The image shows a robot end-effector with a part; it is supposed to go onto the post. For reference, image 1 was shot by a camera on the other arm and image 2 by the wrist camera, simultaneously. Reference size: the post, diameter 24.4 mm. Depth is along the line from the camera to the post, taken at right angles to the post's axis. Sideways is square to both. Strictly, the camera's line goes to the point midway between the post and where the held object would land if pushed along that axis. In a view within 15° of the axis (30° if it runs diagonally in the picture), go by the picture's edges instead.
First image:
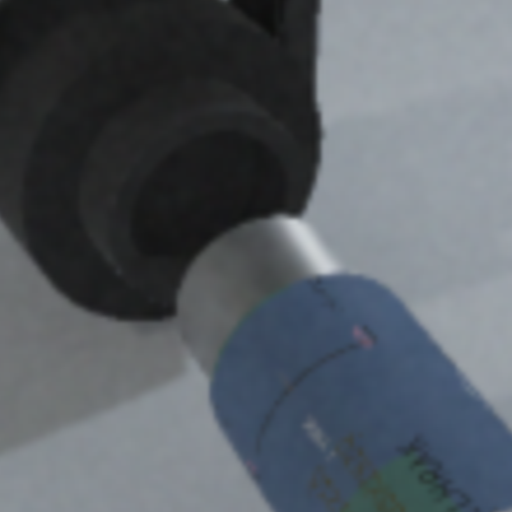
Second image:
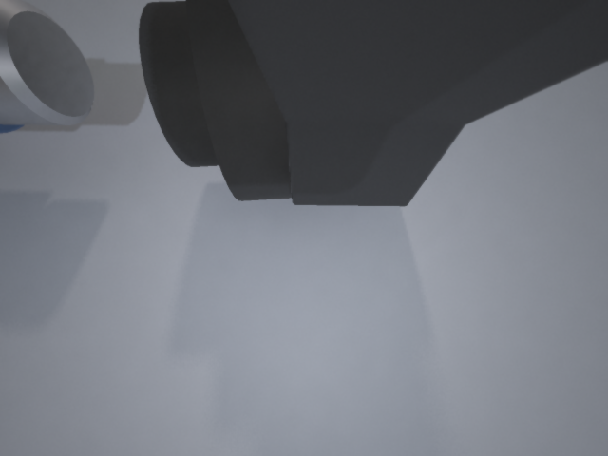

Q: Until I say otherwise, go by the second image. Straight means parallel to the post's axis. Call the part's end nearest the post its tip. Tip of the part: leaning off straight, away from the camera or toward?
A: Toward

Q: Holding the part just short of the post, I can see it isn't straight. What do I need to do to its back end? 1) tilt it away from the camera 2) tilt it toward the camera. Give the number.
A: 2

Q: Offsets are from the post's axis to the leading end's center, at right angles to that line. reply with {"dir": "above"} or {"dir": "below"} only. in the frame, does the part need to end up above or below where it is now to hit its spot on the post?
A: {"dir": "above"}

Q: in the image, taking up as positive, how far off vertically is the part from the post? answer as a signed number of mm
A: -5.3 mm

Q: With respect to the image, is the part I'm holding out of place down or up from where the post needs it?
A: down

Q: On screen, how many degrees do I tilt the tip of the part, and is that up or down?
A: 2.5°, up

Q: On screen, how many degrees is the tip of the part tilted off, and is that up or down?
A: 2.5°, down

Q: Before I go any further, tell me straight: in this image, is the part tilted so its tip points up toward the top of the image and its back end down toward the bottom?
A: No
